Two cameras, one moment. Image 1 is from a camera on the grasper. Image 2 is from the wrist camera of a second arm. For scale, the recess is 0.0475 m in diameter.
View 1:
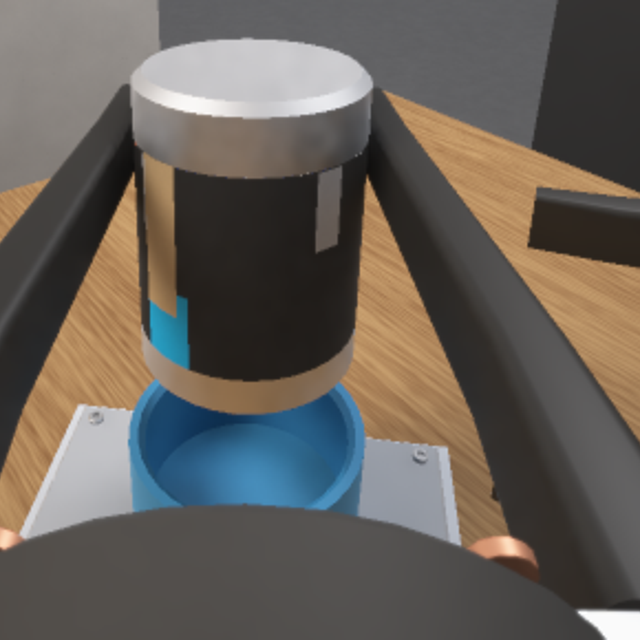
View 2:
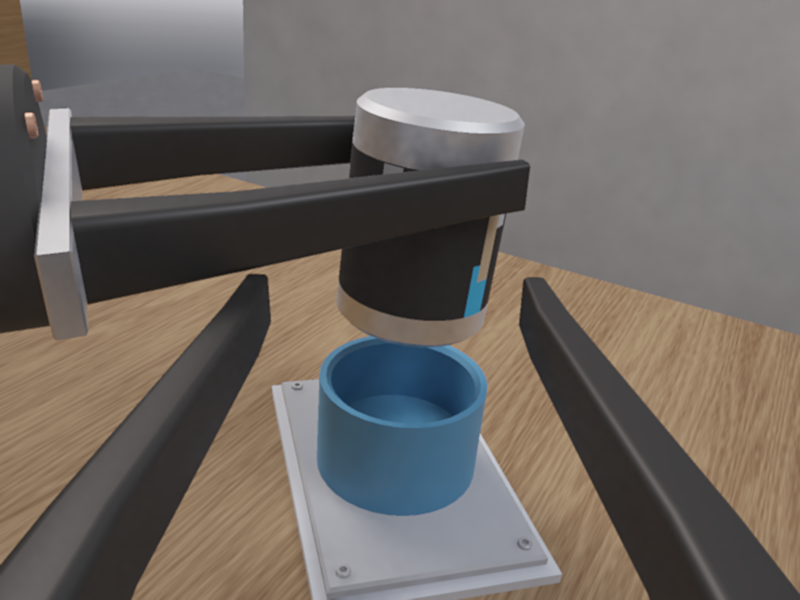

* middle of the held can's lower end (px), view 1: (247, 346)
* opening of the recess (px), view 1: (246, 425)
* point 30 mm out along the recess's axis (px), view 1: (248, 321)
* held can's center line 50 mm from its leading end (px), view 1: (250, 136)
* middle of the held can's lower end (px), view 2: (409, 313)
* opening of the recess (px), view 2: (403, 376)
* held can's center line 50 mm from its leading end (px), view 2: (433, 156)
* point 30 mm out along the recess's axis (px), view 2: (411, 294)
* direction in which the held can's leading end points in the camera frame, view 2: [-0.12, 0.89, 0.43]
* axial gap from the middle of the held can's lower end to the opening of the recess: 23.5 mm
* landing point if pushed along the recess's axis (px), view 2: (403, 376)
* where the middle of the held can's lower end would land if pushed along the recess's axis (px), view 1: (246, 425)

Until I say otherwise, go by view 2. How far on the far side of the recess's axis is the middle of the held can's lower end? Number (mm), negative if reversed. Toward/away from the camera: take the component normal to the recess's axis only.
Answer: -0.1

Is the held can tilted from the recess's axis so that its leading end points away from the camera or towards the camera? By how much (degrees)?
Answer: towards, 1°

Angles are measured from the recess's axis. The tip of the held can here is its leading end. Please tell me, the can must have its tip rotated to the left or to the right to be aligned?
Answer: To the right.

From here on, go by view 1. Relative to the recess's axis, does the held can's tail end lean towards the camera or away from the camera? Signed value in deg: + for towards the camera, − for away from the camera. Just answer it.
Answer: -3
